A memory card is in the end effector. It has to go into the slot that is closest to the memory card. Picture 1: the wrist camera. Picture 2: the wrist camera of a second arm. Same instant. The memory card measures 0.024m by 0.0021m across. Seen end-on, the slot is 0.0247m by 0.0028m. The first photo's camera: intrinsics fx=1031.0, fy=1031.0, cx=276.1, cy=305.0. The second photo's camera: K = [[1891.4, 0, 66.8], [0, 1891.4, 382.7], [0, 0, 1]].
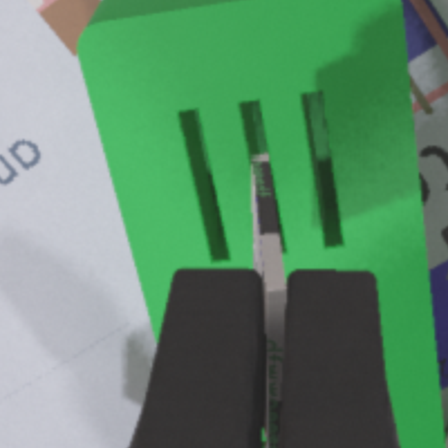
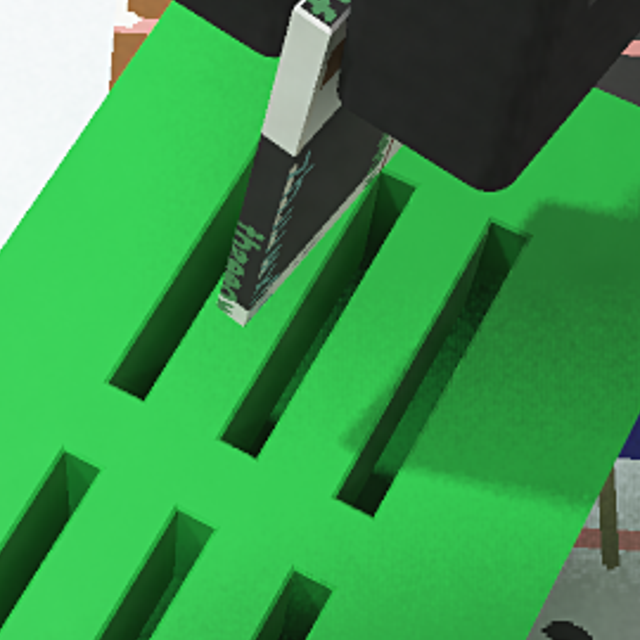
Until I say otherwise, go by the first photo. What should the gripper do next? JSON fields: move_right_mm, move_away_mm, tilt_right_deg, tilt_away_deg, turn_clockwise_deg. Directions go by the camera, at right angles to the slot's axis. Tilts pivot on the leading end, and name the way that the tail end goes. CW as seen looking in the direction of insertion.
{"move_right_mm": -0.3, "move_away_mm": -0.1, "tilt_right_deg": -6, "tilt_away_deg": 0, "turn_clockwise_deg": -9}
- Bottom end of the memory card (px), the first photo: x=260, y=236
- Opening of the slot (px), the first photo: x=264, y=181
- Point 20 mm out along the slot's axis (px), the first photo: x=257, y=249
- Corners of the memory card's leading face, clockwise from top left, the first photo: x=251, y=153, x=268, y=153, x=269, y=311, x=254, y=311
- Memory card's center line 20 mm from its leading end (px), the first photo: x=269, y=320
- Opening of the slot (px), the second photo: x=321, y=307
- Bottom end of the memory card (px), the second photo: x=346, y=184
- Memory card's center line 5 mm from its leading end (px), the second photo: x=361, y=144
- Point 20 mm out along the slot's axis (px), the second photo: x=350, y=148
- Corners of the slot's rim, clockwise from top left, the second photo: x=381, y=169, x=417, y=185, x=256, y=456, x=220, y=438
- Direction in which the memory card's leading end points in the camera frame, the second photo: [-0.04, 0.39, 0.92]
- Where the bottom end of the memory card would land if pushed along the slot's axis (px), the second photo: x=323, y=310
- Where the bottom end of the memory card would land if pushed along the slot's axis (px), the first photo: x=265, y=182
